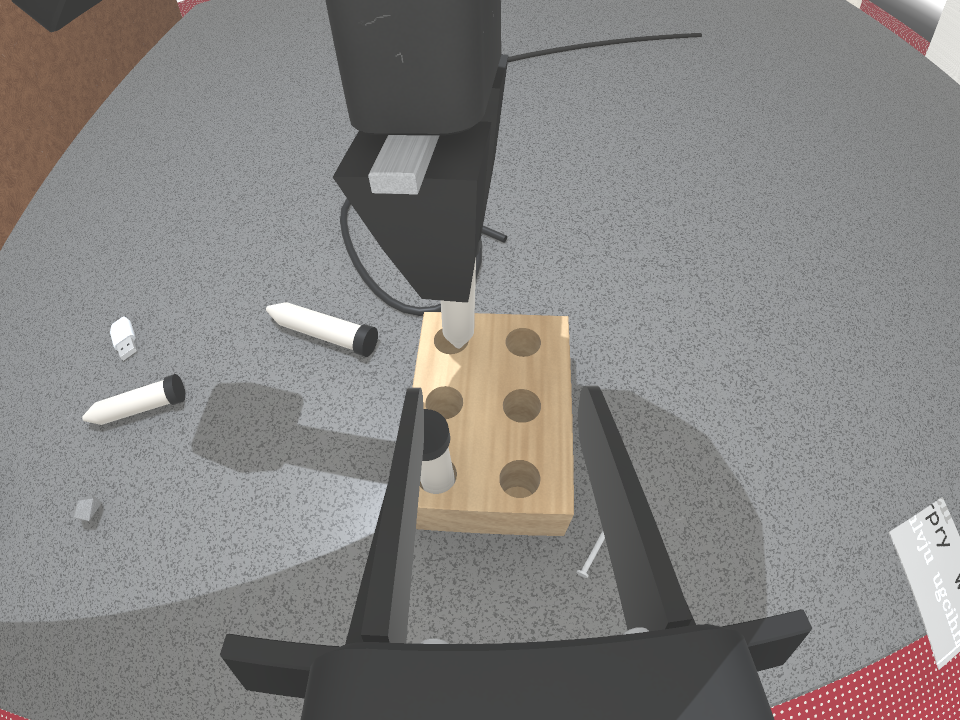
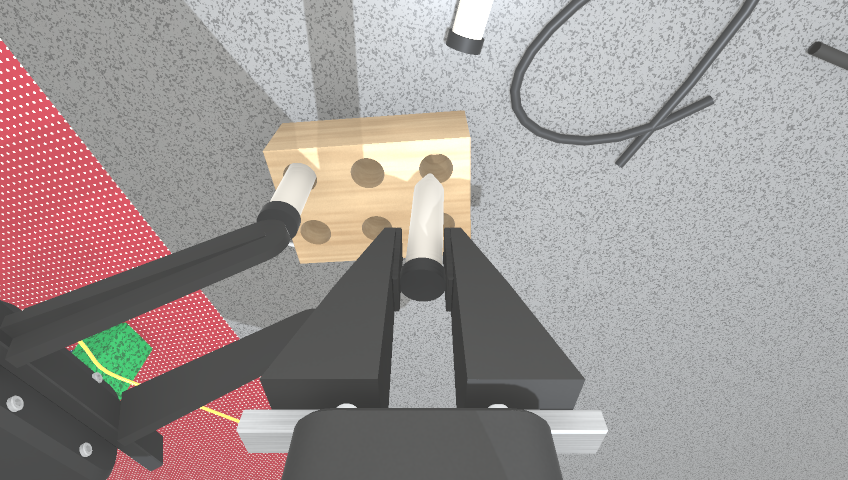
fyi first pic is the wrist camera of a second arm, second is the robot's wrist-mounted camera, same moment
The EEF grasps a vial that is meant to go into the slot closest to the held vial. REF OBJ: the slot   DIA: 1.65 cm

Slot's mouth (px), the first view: (451, 339)
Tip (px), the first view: (458, 345)
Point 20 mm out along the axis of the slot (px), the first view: (447, 312)
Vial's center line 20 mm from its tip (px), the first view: (458, 320)
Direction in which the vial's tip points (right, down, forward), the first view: [-0.02, 0.51, 0.86]
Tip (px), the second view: (429, 176)
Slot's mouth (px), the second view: (436, 169)
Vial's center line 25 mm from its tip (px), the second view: (427, 206)
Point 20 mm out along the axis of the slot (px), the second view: (437, 190)
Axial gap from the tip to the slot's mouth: 0.3 mm
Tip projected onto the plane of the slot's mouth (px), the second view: (429, 176)
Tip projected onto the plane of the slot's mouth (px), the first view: (458, 345)
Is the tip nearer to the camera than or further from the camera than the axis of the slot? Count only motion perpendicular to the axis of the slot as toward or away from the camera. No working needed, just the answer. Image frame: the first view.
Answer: Nearer
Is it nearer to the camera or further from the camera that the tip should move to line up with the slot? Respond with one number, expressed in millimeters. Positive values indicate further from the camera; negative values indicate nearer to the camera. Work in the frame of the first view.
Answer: 3.8
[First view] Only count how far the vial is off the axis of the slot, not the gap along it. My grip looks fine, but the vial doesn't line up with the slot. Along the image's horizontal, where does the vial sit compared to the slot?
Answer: To the right of it.
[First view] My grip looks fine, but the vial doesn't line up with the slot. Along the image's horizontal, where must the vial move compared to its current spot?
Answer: To the left of it.
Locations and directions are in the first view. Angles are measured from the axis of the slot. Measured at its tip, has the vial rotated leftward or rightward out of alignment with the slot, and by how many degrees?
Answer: Leftward, 2.7°
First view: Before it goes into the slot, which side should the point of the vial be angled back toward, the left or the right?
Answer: It should be angled back toward the right.
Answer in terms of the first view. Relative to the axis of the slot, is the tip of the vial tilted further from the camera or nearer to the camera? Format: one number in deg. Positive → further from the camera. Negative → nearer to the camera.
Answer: 3.6
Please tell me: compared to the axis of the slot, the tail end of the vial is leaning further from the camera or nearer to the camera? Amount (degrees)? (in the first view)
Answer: Nearer, 3.6°
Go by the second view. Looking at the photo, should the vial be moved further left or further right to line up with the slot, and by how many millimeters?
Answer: Further right, 3.1 mm
